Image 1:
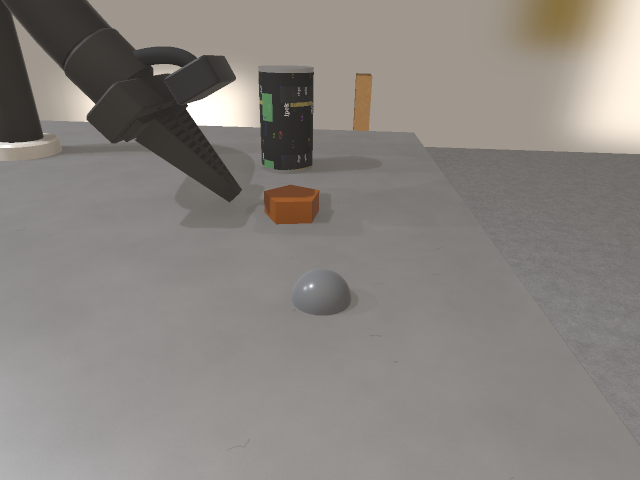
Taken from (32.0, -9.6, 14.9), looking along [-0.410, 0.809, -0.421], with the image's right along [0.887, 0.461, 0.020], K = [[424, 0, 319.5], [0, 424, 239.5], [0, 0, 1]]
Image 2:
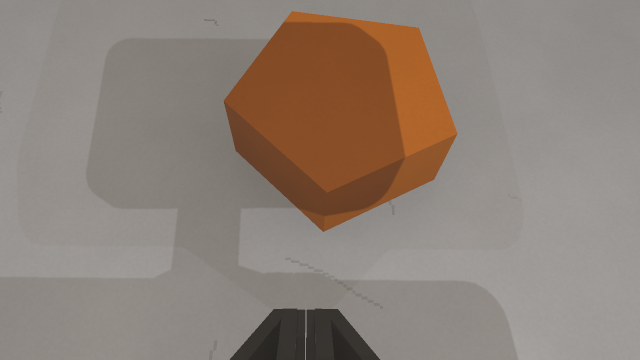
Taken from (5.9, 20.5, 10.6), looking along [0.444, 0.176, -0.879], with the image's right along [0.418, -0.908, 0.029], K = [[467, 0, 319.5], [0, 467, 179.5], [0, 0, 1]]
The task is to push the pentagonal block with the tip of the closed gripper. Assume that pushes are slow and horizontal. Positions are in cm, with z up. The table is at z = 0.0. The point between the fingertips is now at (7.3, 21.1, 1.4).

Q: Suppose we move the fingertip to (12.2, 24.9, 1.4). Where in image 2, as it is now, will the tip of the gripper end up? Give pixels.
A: (253, 89)

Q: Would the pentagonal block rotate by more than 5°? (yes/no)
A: yes
